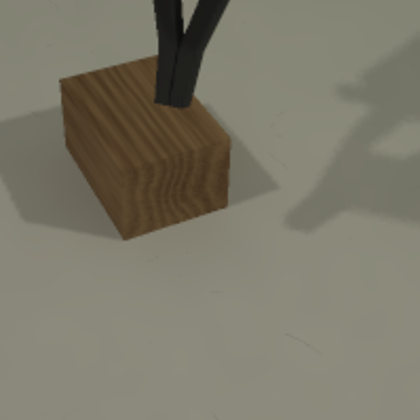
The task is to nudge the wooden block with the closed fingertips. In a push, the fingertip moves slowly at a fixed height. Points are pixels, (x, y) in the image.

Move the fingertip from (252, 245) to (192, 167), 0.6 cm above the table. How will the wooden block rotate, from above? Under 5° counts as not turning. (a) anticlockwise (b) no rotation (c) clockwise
a
